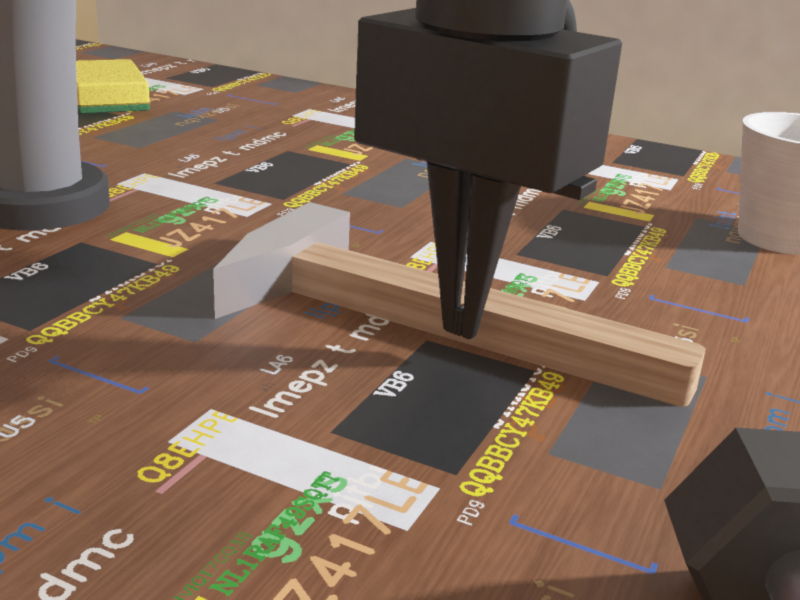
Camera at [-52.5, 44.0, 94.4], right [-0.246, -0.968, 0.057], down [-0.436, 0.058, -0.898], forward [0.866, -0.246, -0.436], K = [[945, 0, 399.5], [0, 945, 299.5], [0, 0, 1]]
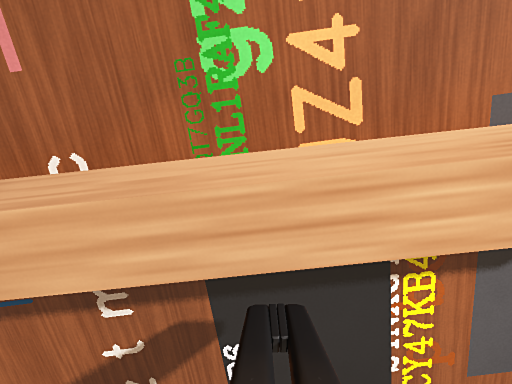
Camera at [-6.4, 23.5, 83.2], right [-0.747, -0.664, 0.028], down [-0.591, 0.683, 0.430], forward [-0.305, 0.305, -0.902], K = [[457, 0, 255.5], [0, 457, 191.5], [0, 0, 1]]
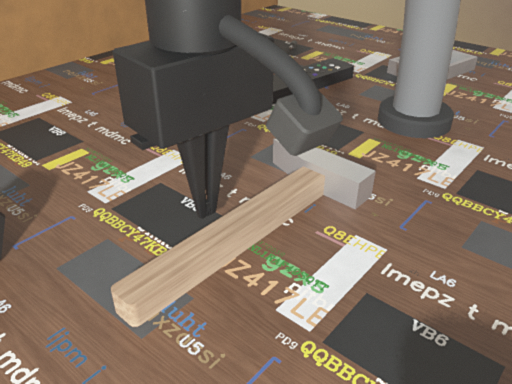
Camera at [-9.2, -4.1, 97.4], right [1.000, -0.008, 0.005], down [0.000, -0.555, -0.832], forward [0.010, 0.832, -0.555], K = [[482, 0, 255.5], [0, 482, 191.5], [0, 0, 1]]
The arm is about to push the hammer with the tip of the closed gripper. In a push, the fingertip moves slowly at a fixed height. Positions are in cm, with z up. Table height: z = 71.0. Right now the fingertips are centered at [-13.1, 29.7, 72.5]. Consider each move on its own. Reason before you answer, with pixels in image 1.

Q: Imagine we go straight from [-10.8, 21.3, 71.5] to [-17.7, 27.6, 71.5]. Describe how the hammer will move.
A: Center of mass: [308, 259]
Path: [590, 320] to [529, 395]
Looking along the push, its line passes 15.9 cm left of the center of mass.
Pushing on the left turns it clockwise.
Answer: It slides, and turns clockwise by about 25° (seen from above).

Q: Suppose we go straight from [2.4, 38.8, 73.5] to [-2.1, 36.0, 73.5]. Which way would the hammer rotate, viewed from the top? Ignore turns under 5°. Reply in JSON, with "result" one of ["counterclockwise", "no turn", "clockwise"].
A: Center of mass: [308, 259]
Path: [243, 211] to [298, 237]
Looking along the push, its line passes 0.1 cm left of the center of mass.
That leaves almost no lever to turn it.
Answer: {"result": "no turn"}

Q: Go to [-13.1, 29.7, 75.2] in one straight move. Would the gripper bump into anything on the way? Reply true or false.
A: Path of the gripper's tip: [459, 333] to [464, 284]
Height above the table: 1.5 cm to 4.2 cm
Nothing is in the way.
Answer: false
